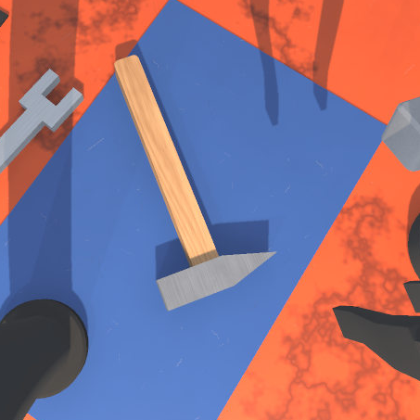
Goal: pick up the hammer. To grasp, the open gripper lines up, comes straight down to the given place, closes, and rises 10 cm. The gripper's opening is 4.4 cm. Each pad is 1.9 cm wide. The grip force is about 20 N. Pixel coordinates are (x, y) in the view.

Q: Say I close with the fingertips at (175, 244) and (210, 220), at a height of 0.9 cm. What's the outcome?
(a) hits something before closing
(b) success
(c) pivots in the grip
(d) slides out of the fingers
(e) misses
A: c
